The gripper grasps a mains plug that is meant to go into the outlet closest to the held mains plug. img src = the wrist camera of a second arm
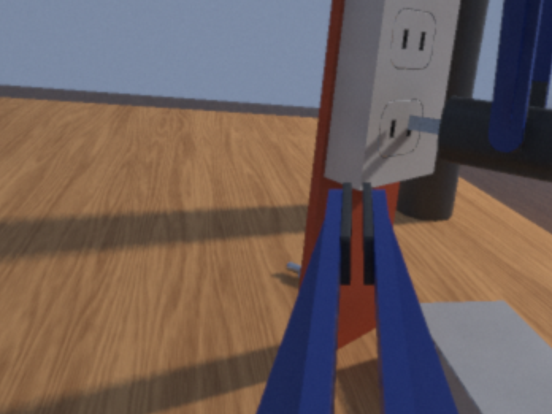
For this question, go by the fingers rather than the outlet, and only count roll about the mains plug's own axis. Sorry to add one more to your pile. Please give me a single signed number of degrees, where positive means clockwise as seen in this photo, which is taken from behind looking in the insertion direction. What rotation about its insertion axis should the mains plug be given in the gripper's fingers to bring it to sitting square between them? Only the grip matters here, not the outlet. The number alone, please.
-7
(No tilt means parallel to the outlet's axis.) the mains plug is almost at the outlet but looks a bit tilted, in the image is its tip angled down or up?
its tip is angled down.
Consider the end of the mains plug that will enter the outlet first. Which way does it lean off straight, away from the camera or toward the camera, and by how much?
Toward the camera, 10°
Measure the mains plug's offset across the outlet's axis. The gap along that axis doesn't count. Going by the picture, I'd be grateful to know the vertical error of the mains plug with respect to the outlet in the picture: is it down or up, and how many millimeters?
Up, 4 mm
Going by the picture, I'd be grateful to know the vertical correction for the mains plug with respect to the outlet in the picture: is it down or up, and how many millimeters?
Down, 4 mm
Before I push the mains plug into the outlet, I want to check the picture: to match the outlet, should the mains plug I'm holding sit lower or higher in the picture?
lower
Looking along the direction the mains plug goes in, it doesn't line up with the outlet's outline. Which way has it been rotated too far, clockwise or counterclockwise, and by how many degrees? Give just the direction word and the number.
clockwise 7
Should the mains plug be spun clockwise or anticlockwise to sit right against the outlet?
anticlockwise
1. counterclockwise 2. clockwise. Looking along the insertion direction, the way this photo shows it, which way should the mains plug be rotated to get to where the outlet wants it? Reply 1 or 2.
1
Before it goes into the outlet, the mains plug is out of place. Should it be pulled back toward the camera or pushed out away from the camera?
Pulled back
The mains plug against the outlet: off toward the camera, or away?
away
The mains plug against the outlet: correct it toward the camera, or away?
toward the camera
